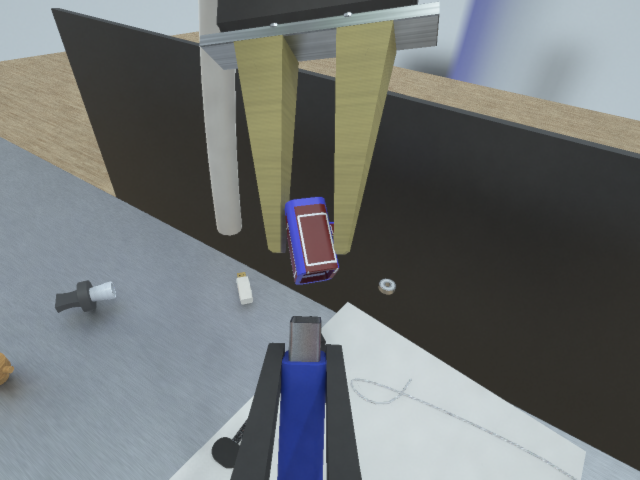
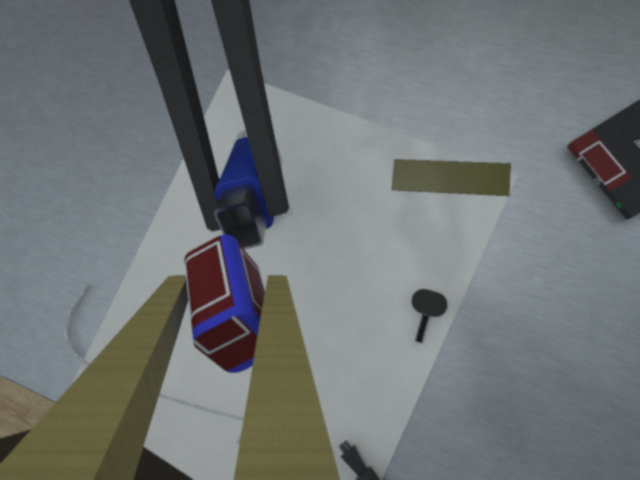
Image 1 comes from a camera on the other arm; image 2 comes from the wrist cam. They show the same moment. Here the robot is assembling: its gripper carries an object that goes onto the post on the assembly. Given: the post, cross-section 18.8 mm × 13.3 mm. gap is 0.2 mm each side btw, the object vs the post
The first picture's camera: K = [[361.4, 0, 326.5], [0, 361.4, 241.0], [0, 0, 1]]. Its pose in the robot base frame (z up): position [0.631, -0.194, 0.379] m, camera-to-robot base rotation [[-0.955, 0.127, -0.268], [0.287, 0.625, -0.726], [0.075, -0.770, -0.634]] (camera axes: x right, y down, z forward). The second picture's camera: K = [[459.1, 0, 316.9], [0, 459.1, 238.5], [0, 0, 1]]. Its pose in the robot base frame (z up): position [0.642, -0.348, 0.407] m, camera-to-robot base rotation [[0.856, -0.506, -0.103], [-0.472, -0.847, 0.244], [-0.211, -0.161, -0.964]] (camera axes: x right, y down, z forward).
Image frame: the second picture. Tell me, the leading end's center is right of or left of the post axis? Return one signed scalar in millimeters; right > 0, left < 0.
-2.0

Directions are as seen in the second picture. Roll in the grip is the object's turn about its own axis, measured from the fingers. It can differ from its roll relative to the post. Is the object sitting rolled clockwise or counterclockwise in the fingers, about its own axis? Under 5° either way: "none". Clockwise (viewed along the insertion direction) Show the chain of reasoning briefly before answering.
Across its leading end, its midline runs from [199, 277] to [246, 251]
Square in the fingers, that would run from [195, 270] to [249, 259]
So it's rolled about 23° counterclockwise
So: Counterclockwise

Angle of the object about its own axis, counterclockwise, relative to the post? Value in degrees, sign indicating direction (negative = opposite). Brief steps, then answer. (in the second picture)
Across its leading end, its midline runs from [199, 277] to [246, 251]
Matched to the post, that would run from [197, 274] to [248, 254]
So it's rolled about 9° counterclockwise
So: 9

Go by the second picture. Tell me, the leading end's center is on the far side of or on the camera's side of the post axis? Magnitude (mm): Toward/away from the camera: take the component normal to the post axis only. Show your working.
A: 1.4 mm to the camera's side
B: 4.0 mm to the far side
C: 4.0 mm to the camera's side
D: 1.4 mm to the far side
The second picture: leading end at [222, 264], post at [239, 228]
The first picture: leading end at [316, 277], post at [306, 319]
Let g be the gap along the axis, d the offset away from the second picture's camera, and s the offset to the right in the second picture
s ≈ -2.0 mm
In the second picture it looks 13.2 mm out along the axis: 0.53 g + 0.85 d + 0.01 s = 13.2
In the first picture it looks 18.7 mm out along the axis: 0.99 g + 0.12 d + 0.09 s = 18.7
Solving: g = 18.6 mm, d = 4.0 mm
So: B

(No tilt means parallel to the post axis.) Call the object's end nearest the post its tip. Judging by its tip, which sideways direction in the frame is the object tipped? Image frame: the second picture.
Left

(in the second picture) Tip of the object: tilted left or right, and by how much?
Left by 18°

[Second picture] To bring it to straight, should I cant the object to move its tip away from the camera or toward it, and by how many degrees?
Tip away from the camera, 4°
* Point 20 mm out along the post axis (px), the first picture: [307, 273]
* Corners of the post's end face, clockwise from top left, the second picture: [212, 210], [247, 201], [265, 244], [231, 252]
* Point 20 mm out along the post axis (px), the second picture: [230, 259]
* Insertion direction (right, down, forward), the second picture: [-0.01, -0.53, 0.85]
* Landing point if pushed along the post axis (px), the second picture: [231, 235]
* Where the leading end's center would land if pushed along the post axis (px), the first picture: [315, 319]
